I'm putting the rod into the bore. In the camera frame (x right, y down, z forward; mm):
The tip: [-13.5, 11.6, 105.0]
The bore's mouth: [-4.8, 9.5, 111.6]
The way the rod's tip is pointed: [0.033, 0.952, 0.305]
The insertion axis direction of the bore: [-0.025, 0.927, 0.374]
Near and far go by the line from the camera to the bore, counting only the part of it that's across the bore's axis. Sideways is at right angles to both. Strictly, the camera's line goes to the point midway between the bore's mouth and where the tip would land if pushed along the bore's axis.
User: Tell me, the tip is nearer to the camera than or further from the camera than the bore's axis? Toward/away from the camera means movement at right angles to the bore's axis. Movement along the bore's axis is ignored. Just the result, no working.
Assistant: nearer
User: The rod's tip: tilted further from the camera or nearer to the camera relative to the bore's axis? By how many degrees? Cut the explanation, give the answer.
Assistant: nearer, 4.5 degrees
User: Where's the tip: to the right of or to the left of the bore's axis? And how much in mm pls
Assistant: left, 9.3 mm
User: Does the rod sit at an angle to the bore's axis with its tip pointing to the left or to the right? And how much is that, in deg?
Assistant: right, 3.0 degrees
